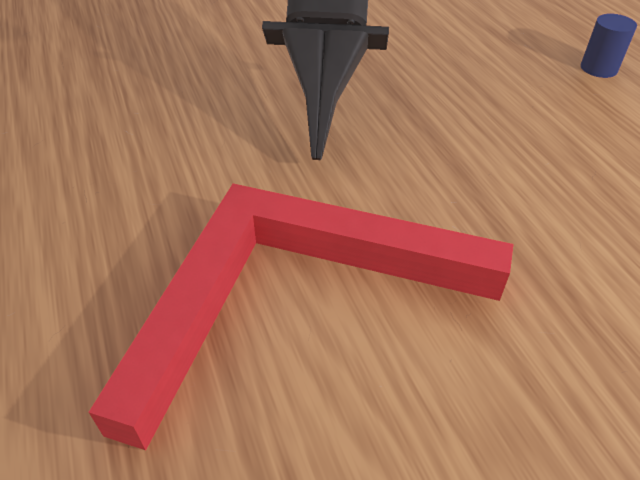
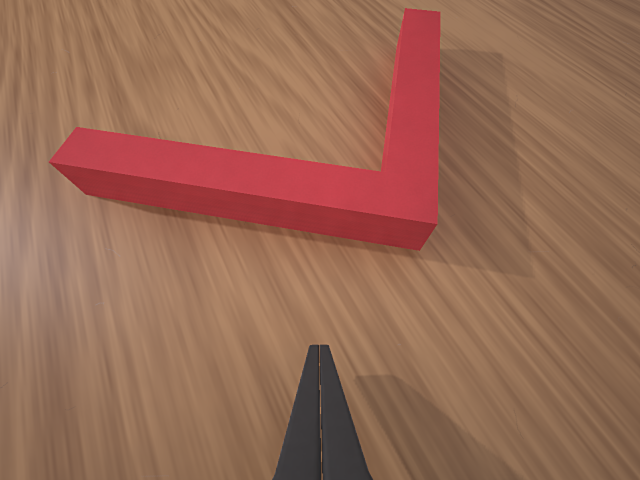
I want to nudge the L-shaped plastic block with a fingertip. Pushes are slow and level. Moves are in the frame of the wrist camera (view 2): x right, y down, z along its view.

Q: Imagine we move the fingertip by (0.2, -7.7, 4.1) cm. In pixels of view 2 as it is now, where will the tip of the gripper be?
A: (323, 163)

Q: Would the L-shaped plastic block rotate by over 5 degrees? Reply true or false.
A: false

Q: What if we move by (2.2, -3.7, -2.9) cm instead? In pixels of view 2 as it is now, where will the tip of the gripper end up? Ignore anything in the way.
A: (404, 247)

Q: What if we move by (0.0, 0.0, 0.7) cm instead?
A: (319, 343)
